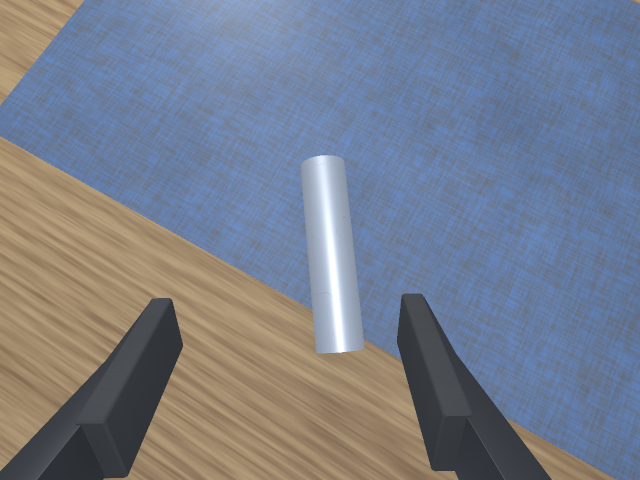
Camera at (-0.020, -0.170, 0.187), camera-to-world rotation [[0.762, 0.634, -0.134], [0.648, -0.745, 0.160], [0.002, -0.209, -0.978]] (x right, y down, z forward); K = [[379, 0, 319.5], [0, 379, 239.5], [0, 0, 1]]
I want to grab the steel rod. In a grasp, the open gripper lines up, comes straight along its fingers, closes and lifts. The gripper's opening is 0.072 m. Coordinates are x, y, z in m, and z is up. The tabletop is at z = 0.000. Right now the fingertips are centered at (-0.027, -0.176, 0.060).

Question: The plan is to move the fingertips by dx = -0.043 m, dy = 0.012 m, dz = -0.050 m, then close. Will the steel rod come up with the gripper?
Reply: No.
